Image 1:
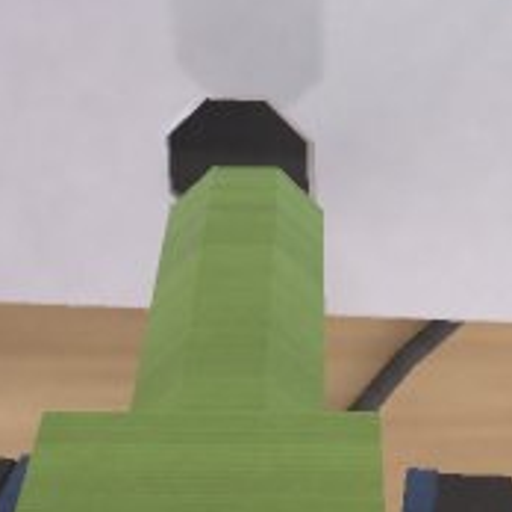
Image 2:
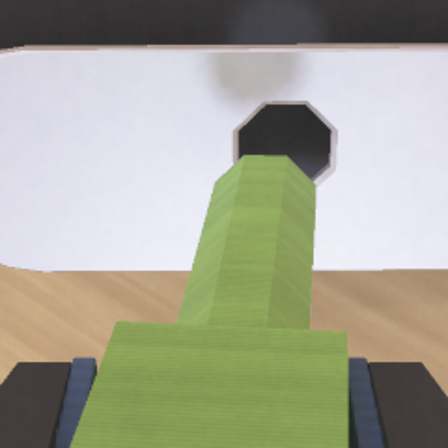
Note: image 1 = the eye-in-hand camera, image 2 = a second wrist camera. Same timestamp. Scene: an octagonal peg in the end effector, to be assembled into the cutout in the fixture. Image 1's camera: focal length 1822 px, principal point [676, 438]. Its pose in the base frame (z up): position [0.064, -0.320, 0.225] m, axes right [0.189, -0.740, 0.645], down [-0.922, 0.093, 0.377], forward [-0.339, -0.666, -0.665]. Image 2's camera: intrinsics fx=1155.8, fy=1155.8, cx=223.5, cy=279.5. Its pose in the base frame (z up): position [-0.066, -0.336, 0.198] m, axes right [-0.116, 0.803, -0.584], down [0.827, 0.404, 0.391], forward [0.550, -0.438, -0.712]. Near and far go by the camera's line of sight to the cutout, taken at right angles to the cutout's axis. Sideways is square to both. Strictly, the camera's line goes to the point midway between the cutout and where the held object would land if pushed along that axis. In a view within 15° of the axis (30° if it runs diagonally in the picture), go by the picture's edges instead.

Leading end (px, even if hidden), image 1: [248, 233]
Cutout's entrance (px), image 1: [237, 170]
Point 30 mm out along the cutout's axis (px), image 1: [192, 273]
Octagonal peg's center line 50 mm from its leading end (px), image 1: [224, 495]
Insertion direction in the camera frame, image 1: [-0.08, -0.44, 0.89]
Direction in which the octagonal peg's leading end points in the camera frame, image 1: [-0.17, -0.48, 0.86]
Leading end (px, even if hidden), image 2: [265, 200]
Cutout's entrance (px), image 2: [284, 150]
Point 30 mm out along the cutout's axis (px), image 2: [295, 235]
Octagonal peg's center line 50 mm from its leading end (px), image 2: [236, 383]
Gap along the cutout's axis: 19 mm
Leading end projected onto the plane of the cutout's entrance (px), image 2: [261, 150]
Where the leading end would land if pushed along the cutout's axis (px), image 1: [271, 172]
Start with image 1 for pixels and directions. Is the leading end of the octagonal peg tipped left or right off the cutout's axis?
Left
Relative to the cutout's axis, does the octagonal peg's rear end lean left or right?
Right
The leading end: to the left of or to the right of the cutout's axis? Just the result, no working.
Right
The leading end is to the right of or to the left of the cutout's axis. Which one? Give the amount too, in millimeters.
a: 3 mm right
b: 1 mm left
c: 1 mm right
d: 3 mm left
a
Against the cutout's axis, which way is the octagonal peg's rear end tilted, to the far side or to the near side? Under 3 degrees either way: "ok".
ok
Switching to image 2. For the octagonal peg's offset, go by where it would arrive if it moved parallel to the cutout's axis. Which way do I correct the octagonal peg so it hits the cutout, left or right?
right
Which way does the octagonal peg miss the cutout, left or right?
left
